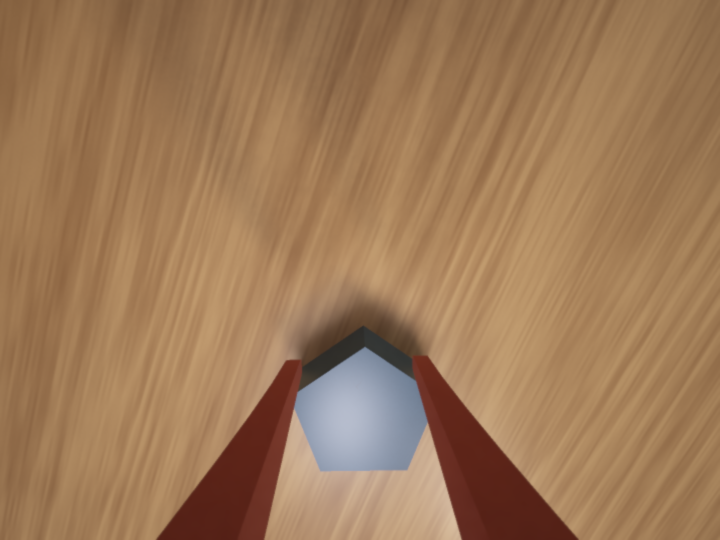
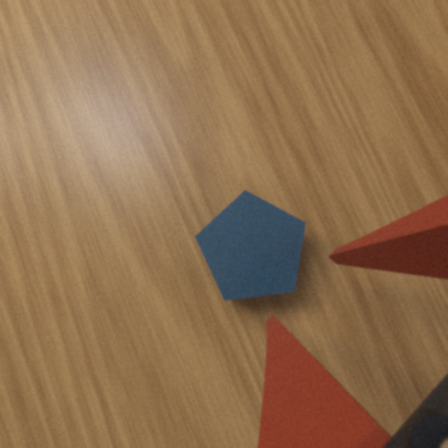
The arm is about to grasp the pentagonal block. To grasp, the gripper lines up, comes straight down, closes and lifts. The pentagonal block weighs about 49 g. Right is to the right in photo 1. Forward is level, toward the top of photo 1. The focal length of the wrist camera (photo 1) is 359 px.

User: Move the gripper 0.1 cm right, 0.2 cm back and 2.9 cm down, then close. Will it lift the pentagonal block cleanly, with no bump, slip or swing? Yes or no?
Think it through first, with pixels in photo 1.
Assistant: Open fingertips: [312, 336] and [403, 333]
Their height above the table: 0.6 cm
Way in: clear.
The fingers overlap it by 1.7 cm from their tips.
They meet a corner or a slope.
That's too steep for friction to hold.
Answer: No
